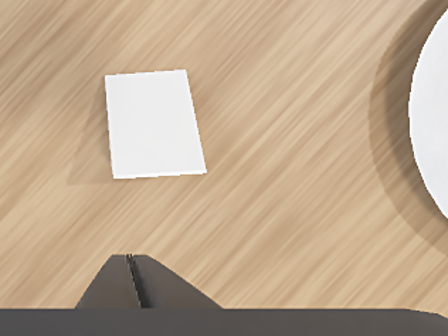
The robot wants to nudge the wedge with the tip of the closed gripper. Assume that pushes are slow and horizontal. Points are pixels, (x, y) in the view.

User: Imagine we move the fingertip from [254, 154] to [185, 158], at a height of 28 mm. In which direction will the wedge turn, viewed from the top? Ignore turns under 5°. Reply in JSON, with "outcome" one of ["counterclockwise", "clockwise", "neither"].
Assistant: {"outcome": "clockwise"}
